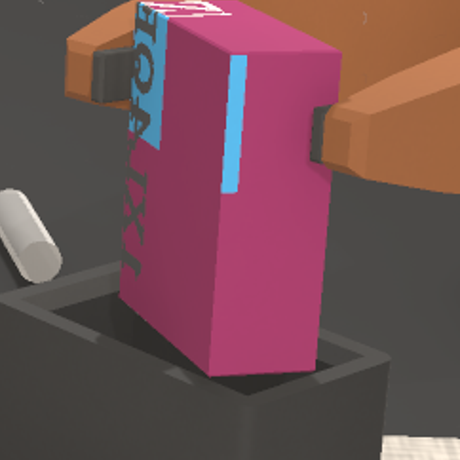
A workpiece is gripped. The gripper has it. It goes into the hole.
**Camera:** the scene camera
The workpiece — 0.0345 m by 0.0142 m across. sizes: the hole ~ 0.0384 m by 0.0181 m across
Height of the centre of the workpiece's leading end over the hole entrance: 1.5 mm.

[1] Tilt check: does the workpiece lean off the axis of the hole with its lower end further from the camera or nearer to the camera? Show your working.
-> If it were straight, the workpiece would be seen about 69° from end-on
It's seen about 73° from end-on
Its upper end leans 73 - 69 = 4° further from the camera, so its lower end points nearer to the camera
So: nearer
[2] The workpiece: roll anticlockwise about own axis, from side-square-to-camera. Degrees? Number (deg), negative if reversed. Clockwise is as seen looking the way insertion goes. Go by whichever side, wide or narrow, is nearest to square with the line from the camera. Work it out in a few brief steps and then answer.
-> Across its lower end, its midline runs from [161, 336] to [263, 331]
Square to the camera, that would run from [158, 330] to [267, 337]
So it's rolled about 22° anticlockwise
So: 22
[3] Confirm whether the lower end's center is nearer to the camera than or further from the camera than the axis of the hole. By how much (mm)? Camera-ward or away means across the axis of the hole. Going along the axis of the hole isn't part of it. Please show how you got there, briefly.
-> Lower end at [212, 333], hole at [188, 326]
Gap along the axis ≈ 1.5 mm
Pushed straight in, it lands at [212, 344]
Its miss has a component of 15.9 px nearer to the camera
Scale that way ≈ 2.75 px/mm
Offset = 15.9 / 2.75 = 5.8 mm
So: 5.8 mm nearer
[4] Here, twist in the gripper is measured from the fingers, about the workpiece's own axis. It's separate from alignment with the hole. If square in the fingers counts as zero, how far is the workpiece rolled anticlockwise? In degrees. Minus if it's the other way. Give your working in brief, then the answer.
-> Across its lower end, its midline runs from [161, 336] to [263, 331]
Square in the fingers, that would run from [173, 342] to [251, 325]
So it's rolled about 24° clockwise
So: -24
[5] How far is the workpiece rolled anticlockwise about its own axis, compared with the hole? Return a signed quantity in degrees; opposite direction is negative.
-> -26
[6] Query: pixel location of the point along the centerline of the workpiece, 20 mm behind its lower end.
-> [223, 184]
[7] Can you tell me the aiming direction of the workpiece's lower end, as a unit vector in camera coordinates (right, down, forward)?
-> [-0.04, 0.94, 0.34]
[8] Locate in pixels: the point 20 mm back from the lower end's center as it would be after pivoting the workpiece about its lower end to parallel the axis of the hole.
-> [223, 187]
